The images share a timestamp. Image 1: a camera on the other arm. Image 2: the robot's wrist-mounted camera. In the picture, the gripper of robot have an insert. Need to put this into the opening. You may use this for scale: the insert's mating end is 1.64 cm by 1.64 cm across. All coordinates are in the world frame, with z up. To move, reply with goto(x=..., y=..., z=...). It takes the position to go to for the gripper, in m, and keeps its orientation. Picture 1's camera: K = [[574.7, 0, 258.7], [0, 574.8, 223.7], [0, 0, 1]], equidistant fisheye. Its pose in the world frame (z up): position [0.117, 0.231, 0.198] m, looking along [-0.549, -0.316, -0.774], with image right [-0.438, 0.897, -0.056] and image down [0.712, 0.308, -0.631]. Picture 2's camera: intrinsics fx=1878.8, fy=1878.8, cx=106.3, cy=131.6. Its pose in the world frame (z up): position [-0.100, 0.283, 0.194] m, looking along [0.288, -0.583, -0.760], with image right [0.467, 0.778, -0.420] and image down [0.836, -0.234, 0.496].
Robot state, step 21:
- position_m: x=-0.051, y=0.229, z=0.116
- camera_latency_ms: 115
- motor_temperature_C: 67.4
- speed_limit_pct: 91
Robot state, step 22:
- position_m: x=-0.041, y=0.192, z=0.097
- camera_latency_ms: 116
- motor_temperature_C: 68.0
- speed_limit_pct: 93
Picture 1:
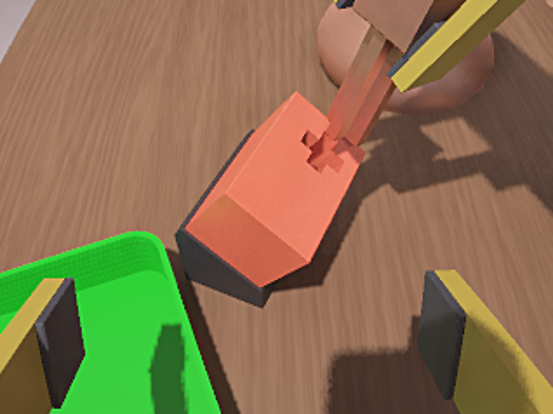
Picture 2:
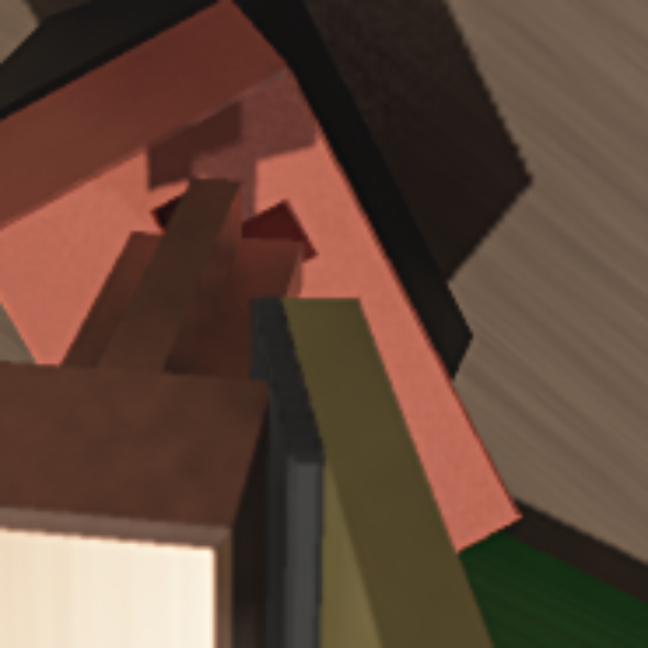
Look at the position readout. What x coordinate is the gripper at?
-0.041

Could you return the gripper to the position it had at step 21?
goto(x=-0.051, y=0.229, z=0.116)

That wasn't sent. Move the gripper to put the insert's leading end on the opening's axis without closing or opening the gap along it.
goto(x=-0.036, y=0.192, z=0.097)

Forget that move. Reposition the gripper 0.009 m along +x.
goto(x=-0.032, y=0.192, z=0.097)

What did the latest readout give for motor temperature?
68.0 C
